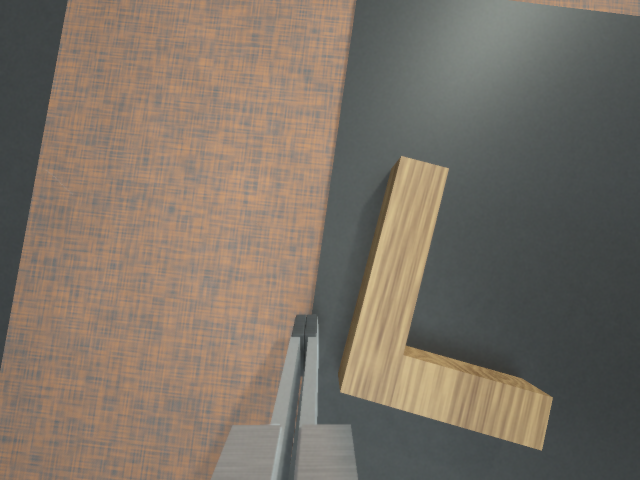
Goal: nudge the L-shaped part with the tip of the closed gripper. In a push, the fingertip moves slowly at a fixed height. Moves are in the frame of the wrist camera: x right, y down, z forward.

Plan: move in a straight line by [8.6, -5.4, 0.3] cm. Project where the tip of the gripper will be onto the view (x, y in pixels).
[443, 245]

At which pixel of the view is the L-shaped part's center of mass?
[416, 318]

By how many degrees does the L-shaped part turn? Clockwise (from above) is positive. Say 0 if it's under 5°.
24

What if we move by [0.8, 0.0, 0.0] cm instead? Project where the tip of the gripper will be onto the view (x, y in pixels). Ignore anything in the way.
[320, 332]

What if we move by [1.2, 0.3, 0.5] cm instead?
[326, 334]
